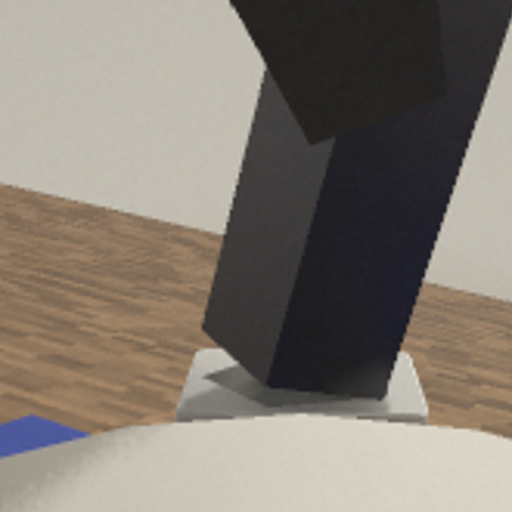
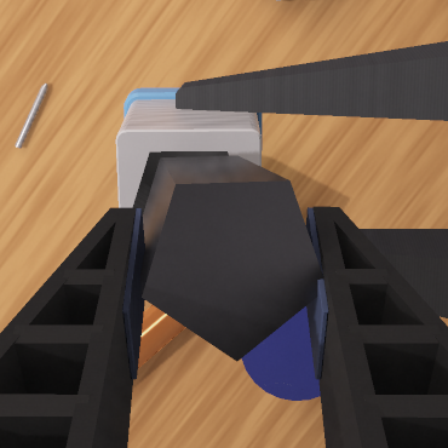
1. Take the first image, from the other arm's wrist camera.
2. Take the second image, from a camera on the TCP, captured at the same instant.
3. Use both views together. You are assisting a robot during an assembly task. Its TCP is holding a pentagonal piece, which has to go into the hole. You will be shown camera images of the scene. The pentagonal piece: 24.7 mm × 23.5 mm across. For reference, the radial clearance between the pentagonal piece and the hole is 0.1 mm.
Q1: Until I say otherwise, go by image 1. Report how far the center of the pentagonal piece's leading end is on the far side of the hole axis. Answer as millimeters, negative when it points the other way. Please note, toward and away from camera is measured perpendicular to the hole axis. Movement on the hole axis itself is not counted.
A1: -2.2
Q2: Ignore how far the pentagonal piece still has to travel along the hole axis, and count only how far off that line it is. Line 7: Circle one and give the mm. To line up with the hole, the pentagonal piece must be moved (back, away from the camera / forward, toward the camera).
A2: Back, away from the camera, 2.2 mm
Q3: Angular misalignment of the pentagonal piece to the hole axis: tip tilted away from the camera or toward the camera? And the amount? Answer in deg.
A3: away, 7°
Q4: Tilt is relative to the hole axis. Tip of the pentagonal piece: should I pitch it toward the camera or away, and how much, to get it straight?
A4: Toward, 7°
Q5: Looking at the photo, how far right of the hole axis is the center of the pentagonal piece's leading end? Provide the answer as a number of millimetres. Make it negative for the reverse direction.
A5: -0.3
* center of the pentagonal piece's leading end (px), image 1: (301, 355)
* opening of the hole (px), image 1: (302, 377)
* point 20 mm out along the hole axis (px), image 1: (304, 223)
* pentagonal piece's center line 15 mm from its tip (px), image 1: (333, 245)
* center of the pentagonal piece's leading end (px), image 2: (200, 209)
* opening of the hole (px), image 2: (189, 201)
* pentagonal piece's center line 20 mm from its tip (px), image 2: (211, 226)
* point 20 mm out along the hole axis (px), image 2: (185, 245)
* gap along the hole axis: 3.7 mm
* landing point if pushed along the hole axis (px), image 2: (200, 202)
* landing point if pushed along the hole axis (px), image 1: (300, 382)
